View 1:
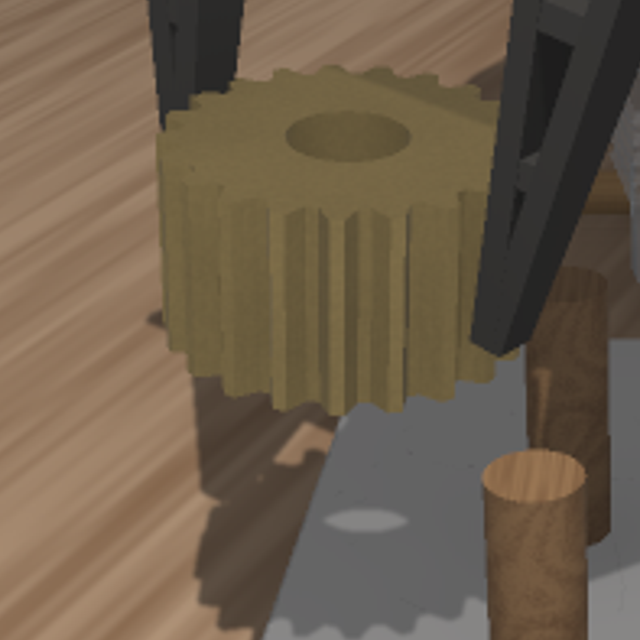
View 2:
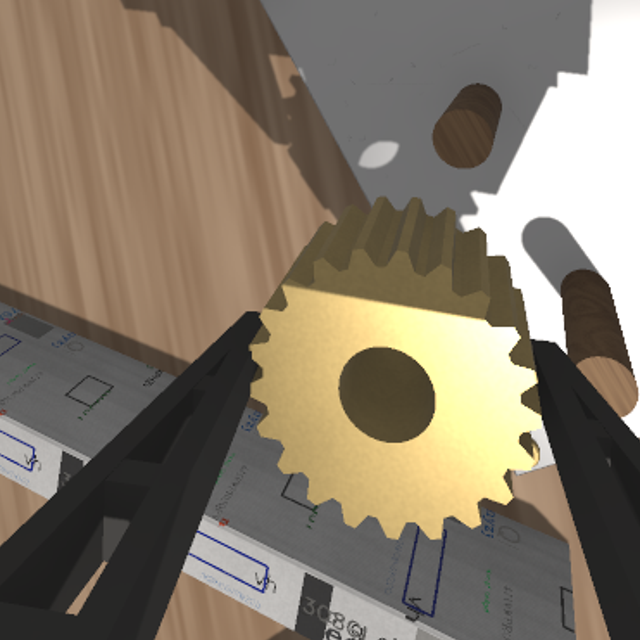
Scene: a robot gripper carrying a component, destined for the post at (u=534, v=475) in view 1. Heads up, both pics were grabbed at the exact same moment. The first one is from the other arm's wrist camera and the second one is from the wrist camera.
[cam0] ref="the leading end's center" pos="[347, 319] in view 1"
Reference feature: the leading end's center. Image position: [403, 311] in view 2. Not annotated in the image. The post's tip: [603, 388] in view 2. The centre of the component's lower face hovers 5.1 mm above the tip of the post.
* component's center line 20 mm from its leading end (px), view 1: [348, 161]
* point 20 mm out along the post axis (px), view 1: [528, 300]
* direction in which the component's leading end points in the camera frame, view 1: [-0.05, 0.89, 0.45]
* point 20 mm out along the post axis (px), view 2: [620, 475]
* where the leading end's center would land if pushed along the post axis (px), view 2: [409, 298]
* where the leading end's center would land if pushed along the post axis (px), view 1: [350, 359]

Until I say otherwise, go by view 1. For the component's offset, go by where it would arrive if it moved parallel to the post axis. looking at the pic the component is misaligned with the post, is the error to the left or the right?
to the left

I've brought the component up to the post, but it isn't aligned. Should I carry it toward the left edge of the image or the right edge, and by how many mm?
The right edge, 19 mm

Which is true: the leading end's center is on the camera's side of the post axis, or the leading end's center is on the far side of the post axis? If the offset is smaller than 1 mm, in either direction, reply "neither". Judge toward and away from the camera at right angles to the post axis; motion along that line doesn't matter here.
far side

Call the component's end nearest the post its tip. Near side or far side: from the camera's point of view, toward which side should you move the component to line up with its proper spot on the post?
Near side

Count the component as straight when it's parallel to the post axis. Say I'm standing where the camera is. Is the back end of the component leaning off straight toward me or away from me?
Toward

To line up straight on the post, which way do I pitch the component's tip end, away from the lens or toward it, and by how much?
Toward the lens, 4°
